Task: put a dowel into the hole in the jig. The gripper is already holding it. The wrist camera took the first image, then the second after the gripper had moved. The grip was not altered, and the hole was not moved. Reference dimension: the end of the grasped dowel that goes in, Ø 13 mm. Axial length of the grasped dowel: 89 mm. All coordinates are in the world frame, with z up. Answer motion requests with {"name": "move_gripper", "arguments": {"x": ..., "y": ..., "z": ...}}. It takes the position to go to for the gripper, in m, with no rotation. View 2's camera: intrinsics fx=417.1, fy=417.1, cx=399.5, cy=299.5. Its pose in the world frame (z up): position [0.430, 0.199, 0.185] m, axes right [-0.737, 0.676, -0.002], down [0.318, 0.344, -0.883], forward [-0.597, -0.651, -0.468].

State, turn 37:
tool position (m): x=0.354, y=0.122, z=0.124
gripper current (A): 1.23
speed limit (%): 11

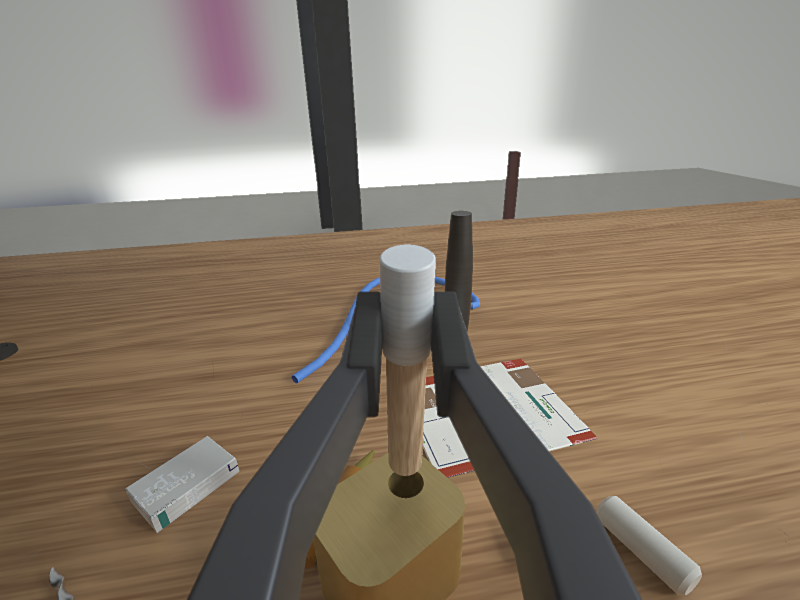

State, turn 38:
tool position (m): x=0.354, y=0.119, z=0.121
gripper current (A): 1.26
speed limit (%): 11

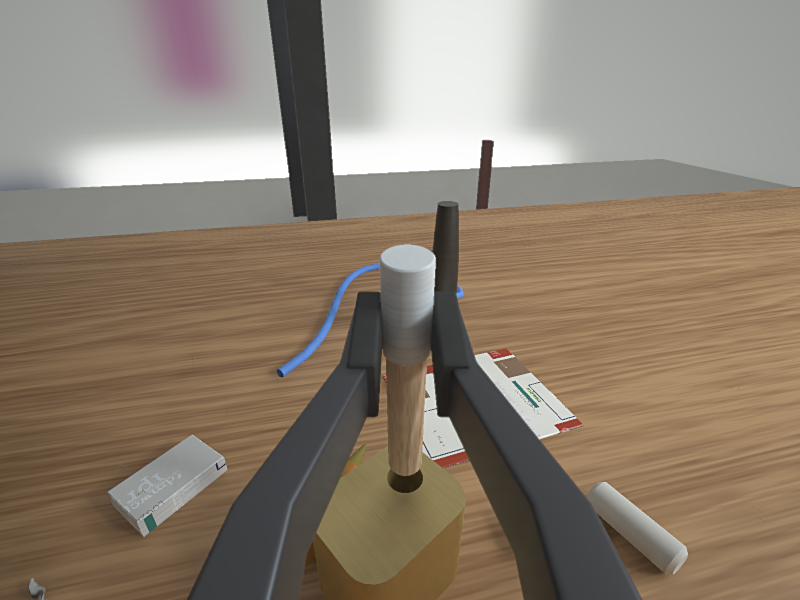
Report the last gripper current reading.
1.26 A

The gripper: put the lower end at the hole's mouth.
{"name": "move_gripper", "arguments": {"x": 0.353, "y": 0.118, "z": 0.110}}

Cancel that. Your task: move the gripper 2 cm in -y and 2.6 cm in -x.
{"name": "move_gripper", "arguments": {"x": 0.328, "y": 0.099, "z": 0.121}}

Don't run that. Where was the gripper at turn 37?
x=0.354, y=0.122, z=0.124
